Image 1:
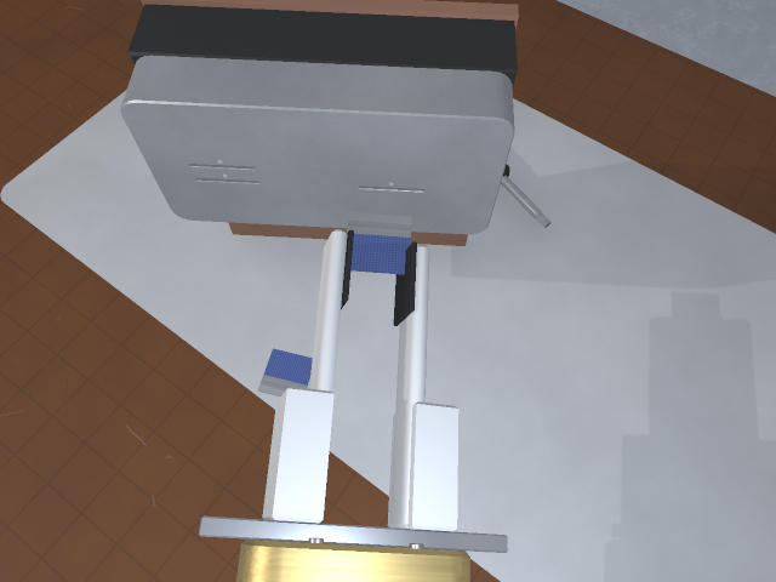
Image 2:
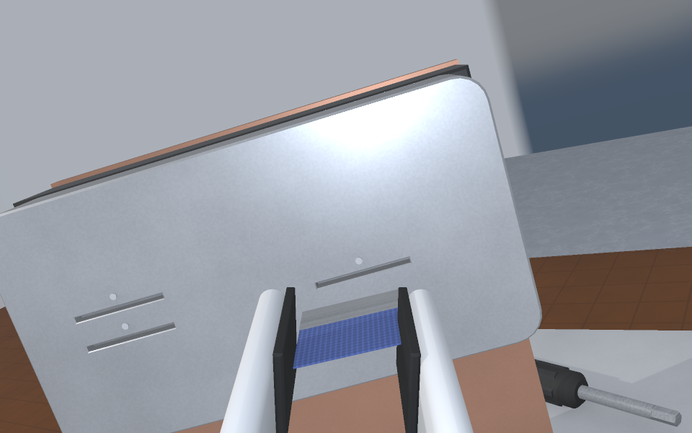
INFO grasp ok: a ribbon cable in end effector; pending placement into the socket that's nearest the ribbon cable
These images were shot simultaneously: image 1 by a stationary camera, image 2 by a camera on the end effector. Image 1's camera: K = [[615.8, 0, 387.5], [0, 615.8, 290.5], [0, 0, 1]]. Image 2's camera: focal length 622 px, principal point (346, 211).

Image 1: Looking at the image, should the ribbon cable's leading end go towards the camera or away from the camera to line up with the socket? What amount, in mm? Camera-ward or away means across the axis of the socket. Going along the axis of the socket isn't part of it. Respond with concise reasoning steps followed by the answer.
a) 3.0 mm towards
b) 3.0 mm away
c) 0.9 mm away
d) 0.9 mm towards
Image 1: leading end at (380, 215), socket at (391, 189)
Image 2: leading end at (351, 301), socket at (362, 273)
Let g be the gap along the axis, d the offset away from image 1's camera, and s the offset to the right in image 1
s ≈ -4.0 mm
In image 1 it looks 11.2 mm out along the axis: 0.8 g + 0.6 d + 0.01 s = 11.2
In image 2 it looks 7.6 mm out along the axis: 0.33 g + 0.91 d - 0.25 s = 7.6
Solving: g = 11.8 mm, d = 3.0 mm
Answer: a
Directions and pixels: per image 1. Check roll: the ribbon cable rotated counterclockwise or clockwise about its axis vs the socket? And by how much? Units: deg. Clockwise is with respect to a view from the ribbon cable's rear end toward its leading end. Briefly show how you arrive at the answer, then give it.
Across its leading end, its midline runs from (349, 212) to (411, 217)
Matched to the socket, that would run from (349, 213) to (411, 216)
So it's rolled about 2° clockwise
Answer: clockwise, 2°
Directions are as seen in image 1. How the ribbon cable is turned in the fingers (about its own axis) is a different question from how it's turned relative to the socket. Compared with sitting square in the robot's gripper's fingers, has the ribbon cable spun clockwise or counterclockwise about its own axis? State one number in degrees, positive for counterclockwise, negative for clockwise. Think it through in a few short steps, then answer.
Across its leading end, its midline runs from (349, 212) to (411, 217)
Square in the fingers, that would run from (350, 208) to (409, 221)
So it's rolled about 15° counterclockwise
Answer: 15
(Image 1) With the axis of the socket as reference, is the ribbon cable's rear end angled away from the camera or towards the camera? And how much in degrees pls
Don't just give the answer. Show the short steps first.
If it were straight, the ribbon cable would be seen about 56° from end-on
It's seen about 60° from end-on
Its rear end leans 60 - 56 = 4° away from the camera, so its leading end points towards the camera
Answer: away, 4°
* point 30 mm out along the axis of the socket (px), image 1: (387, 248)
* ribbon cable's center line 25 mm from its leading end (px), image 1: (376, 267)
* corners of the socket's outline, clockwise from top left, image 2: (315, 283), (409, 257), (410, 262), (317, 288)
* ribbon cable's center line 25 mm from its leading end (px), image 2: (350, 350)
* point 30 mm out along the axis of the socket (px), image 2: (362, 314)
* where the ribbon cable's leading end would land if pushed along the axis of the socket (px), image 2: (352, 286)
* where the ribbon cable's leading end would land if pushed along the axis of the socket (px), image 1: (382, 192)
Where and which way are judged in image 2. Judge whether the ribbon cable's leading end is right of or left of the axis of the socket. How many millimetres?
left, 2.9 mm
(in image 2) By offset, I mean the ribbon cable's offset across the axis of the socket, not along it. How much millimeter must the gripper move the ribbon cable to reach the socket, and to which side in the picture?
2.9 mm to the right
